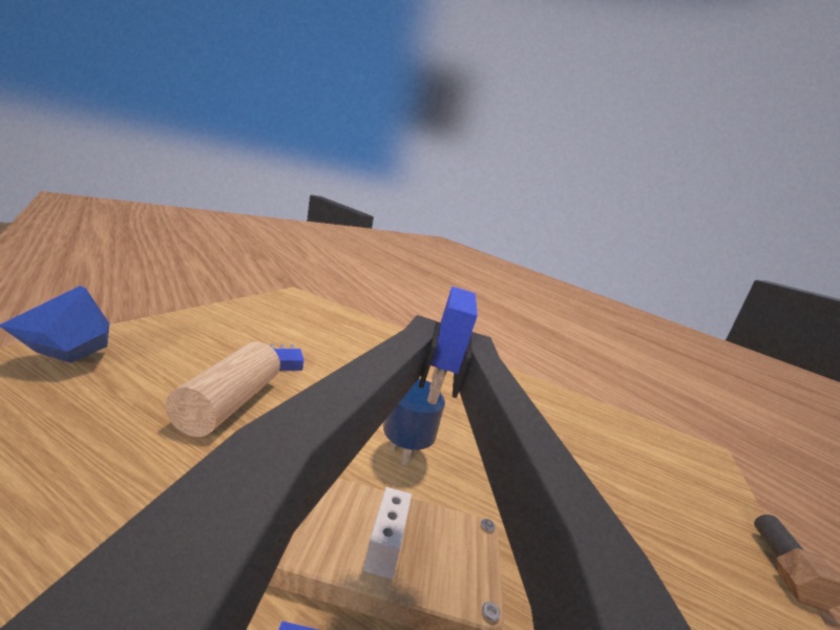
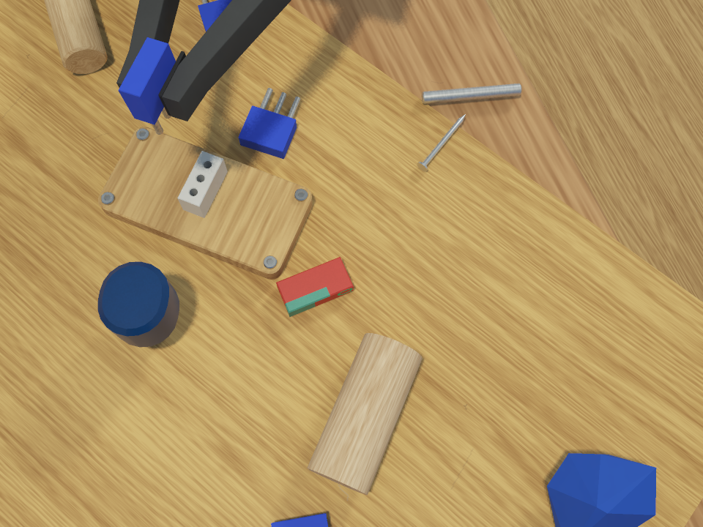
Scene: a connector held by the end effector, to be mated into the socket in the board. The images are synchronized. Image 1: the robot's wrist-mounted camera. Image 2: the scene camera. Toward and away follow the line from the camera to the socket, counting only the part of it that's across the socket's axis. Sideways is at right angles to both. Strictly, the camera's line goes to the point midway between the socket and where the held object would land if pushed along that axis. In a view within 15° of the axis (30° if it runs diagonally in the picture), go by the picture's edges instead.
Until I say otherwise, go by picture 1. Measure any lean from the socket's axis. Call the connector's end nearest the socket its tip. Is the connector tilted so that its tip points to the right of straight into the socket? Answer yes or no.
no
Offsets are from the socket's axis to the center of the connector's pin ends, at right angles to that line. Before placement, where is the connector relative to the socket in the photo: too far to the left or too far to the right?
It's too far to the right.
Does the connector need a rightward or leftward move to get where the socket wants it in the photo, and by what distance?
Leftward, 4.0 mm
